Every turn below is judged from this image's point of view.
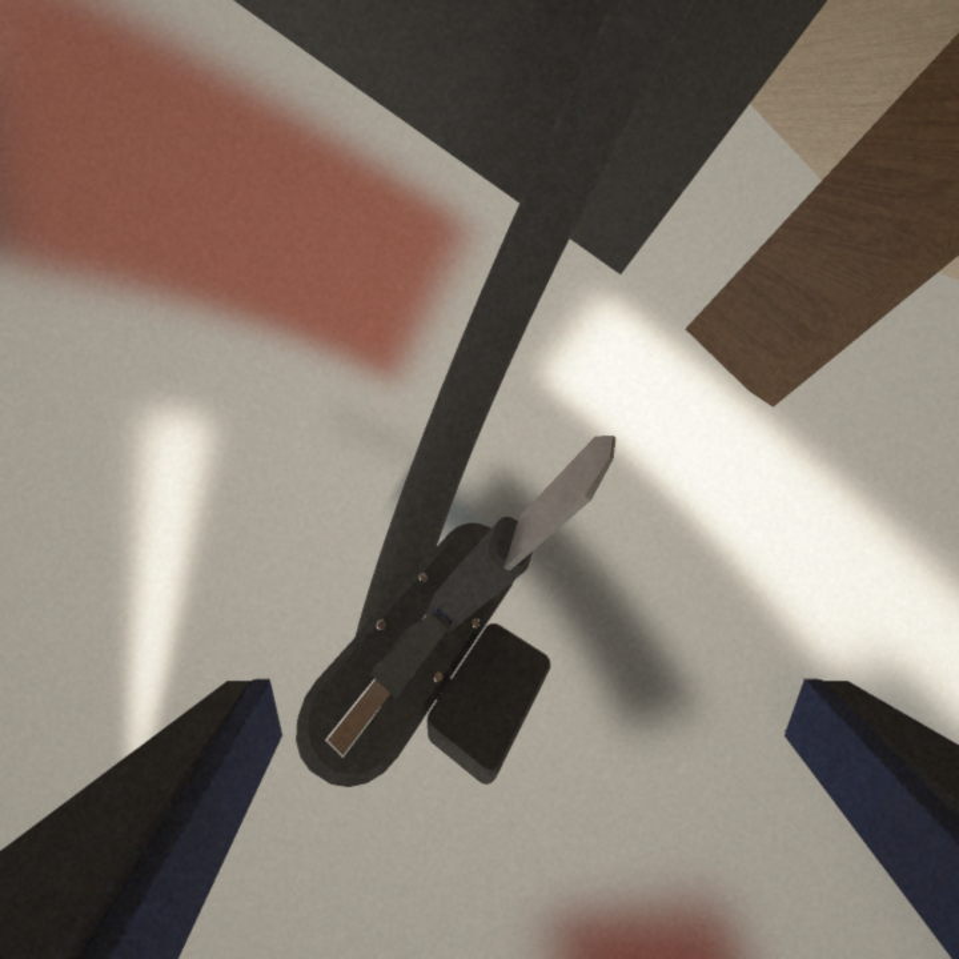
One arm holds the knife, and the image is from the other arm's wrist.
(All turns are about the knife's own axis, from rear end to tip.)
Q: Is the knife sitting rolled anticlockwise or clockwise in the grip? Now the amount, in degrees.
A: Anticlockwise, 16°

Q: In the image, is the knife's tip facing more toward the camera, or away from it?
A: Toward
